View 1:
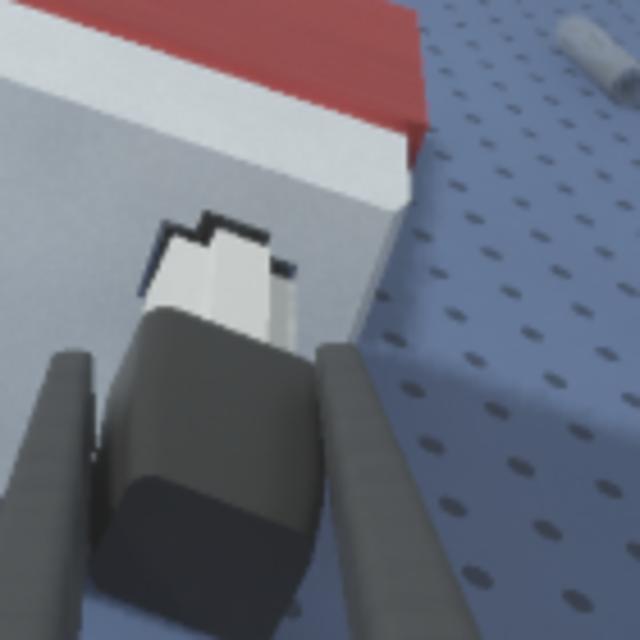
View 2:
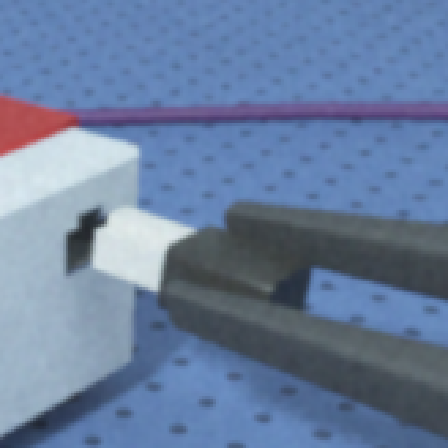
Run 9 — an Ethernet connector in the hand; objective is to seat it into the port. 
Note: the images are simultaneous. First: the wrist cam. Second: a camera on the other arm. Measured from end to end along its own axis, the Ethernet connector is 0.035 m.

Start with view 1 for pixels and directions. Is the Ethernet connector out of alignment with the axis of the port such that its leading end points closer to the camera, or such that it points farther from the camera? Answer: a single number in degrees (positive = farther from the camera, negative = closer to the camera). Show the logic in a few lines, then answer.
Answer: If it were straight, the Ethernet connector would be seen about 27° from end-on
It's seen about 31° from end-on
Its back end leans 31 - 27 = 4° farther from the camera, so its leading end points closer to the camera
=> -4

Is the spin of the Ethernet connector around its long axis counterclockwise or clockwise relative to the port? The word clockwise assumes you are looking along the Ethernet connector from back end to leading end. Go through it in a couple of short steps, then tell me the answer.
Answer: Across its leading end, its midline runs from (160, 264) to (280, 311)
Matched to the port, that would run from (158, 268) to (282, 307)
So it's rolled about 5° clockwise
=> Clockwise

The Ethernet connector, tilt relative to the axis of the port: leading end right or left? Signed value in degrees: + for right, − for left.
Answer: -3

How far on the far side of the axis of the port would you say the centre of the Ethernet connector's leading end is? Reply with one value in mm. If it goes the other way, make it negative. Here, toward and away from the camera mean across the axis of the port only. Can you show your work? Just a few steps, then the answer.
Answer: View 1: leading end at (220, 287), port at (216, 280)
View 2: leading end at (113, 239), port at (89, 243)
Let g be the gap along the axis, d the offset away from view 1's camera, and s the offset to the right in view 1
s ≈ 0.5 mm
In view 1 it looks 0.6 mm out along the axis: 0.45 g + 0.89 d = 0.6
In view 2 it looks 3.7 mm out along the axis: 0.8 g + 0.37 d + 0.48 s = 3.7
Solving: g = 5.2 mm, d = -2.0 mm
=> -2.0

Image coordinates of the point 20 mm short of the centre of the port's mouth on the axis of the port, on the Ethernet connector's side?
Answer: (194, 393)

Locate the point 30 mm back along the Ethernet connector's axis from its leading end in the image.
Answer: (204, 511)

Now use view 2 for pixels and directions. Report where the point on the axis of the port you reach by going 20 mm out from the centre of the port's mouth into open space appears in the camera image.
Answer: (177, 273)

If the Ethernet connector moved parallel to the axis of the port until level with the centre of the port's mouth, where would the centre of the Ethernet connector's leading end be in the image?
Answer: (90, 232)

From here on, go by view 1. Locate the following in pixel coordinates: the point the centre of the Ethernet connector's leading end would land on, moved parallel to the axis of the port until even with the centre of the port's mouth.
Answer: (225, 261)

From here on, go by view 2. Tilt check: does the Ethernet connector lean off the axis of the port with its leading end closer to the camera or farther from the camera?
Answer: Closer

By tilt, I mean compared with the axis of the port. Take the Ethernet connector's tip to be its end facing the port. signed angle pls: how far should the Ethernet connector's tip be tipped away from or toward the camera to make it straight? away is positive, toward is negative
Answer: +5°

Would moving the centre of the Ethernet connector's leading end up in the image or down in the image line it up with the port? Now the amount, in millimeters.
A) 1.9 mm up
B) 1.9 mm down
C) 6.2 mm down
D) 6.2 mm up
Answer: B
